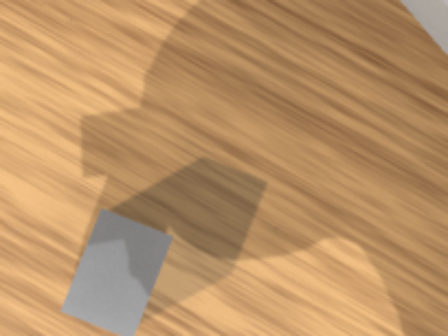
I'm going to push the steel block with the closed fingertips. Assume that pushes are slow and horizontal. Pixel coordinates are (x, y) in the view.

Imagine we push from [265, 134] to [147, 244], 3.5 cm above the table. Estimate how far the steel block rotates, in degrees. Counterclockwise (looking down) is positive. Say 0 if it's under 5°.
0
